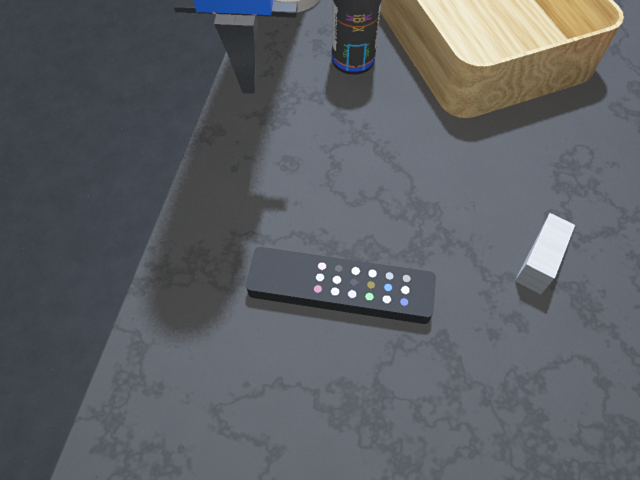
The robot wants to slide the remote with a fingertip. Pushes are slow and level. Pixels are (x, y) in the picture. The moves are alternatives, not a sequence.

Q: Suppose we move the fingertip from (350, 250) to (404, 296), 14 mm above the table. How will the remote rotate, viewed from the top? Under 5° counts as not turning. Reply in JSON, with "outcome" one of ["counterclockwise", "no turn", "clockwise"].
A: {"outcome": "clockwise"}

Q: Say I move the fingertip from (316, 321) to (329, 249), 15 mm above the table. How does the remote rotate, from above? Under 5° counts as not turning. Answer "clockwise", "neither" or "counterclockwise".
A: clockwise

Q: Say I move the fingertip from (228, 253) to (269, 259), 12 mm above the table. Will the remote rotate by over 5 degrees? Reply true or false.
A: false

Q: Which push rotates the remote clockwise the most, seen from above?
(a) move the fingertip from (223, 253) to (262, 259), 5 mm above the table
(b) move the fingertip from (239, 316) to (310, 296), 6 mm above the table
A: (b)

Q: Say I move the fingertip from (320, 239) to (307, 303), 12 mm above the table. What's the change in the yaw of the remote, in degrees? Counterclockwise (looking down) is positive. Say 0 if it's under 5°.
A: 31

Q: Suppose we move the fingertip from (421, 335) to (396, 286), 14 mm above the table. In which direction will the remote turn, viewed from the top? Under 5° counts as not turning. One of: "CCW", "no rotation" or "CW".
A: CCW

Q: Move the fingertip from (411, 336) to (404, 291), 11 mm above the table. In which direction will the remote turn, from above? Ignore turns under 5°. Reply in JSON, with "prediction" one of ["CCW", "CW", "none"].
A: {"prediction": "CCW"}

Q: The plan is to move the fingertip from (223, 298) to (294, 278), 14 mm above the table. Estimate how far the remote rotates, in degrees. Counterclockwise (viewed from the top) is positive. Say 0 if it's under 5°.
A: -15

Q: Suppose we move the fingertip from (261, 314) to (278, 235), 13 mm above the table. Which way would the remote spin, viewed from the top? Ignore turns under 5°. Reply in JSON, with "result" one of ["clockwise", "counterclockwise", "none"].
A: {"result": "clockwise"}

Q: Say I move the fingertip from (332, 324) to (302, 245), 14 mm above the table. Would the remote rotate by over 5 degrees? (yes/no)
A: yes

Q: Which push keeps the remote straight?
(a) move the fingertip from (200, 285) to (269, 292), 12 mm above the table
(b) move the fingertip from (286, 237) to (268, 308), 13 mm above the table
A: (a)
